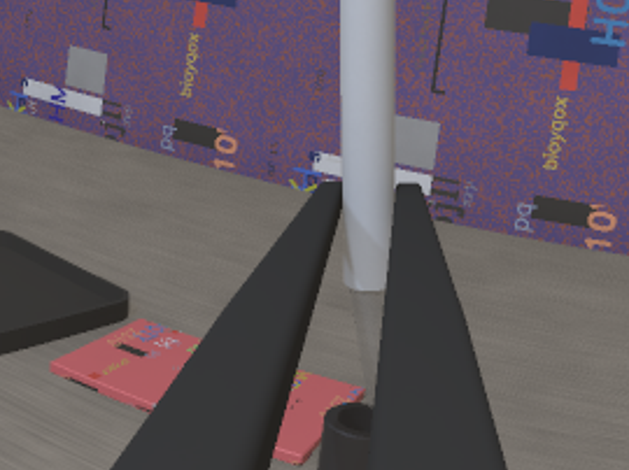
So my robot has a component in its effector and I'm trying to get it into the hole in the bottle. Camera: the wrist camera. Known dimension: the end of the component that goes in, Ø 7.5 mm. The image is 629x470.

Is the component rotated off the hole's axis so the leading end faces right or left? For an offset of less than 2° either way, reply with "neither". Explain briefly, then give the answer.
Leading end at (372, 406)
50 mm back along its center line: (368, 149)
If it were straight, that would be at (410, 148)
The difference has a component of 41.0 px left
At about 5.9 px/mm, that's 41.0 / 5.9 = 6.9 mm
Its tail end leans asin(6.9 / 50) = 8° that way, so its leading end points right
Final answer: Right
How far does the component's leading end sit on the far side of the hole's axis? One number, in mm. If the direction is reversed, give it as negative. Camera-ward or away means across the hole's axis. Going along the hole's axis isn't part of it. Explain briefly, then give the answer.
Leading end at (372, 406), hole at (363, 419)
Gap along the axis ≈ 1.7 mm
Pushed straight in, it lands at (371, 414)
Its miss has a component of 5.7 px away from the camera
Scale that way ≈ 2.44 px/mm
Offset = 5.7 / 2.44 = 2.3 mm
Final answer: 2.3
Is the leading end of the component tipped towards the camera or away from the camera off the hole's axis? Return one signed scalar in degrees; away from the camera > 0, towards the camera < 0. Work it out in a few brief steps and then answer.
If it were straight, the component would be seen about 63° from end-on
It's seen about 59° from end-on
Its tail end leans 63 - 59 = 4° towards the camera, so its leading end points away from the camera
Final answer: 4
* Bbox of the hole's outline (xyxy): [337, 407, 390, 432]
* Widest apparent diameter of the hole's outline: 54 px
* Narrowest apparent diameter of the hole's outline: 24 px
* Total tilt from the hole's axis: 9°
